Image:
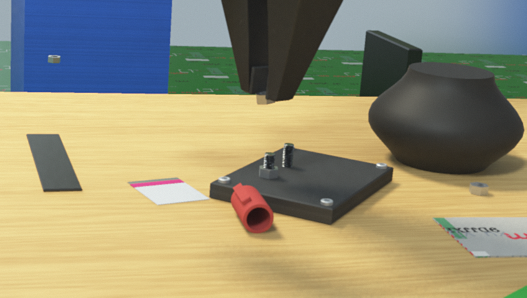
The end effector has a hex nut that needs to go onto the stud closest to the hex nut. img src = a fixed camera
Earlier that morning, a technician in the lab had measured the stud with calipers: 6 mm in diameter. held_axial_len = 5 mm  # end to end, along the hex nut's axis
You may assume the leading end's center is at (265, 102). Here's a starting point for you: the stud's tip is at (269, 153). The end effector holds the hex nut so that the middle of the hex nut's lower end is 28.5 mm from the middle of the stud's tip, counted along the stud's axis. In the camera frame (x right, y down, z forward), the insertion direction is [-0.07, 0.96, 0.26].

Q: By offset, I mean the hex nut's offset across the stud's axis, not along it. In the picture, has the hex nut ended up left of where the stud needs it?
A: Yes
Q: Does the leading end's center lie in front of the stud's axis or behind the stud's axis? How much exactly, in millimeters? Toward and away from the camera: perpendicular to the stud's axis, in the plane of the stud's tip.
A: In front, 4.2 mm
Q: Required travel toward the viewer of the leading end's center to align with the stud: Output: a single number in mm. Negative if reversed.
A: -4.2
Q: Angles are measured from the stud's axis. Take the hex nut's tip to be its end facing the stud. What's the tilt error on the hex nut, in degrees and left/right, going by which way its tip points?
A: 9° right
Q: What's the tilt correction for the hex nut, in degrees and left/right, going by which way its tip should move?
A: 9° left
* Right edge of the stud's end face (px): (275, 153)
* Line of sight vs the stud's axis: 75°
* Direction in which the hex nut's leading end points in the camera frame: [0.08, 0.96, 0.25]
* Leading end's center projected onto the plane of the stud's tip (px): (261, 154)
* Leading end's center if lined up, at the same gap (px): (274, 101)
